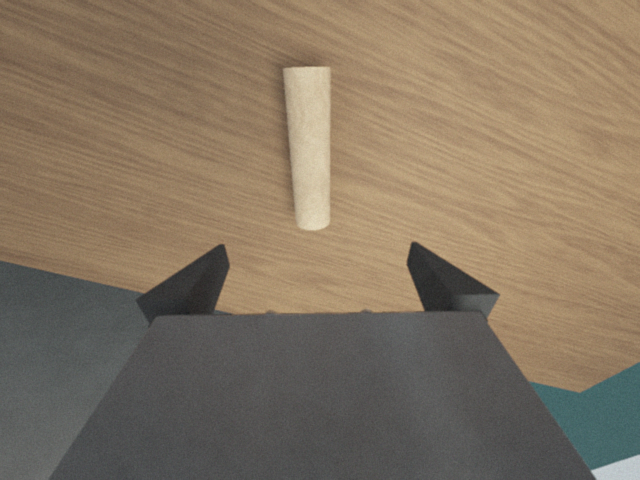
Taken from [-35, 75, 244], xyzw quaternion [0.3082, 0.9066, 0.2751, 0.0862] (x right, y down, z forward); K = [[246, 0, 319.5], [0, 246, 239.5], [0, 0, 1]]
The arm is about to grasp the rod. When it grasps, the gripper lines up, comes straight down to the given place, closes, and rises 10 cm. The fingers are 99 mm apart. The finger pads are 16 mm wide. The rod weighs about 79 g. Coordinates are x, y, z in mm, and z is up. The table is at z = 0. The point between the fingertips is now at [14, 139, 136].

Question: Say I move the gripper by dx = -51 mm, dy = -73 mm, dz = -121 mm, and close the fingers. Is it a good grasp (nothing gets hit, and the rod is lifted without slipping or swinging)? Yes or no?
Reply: Yes

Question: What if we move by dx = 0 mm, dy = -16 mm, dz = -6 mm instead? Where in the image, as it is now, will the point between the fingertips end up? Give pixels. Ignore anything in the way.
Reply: [300, 228]

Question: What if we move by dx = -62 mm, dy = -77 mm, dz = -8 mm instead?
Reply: [323, 16]

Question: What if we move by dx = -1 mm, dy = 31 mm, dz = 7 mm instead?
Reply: [352, 294]

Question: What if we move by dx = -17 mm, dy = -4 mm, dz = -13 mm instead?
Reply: [338, 220]
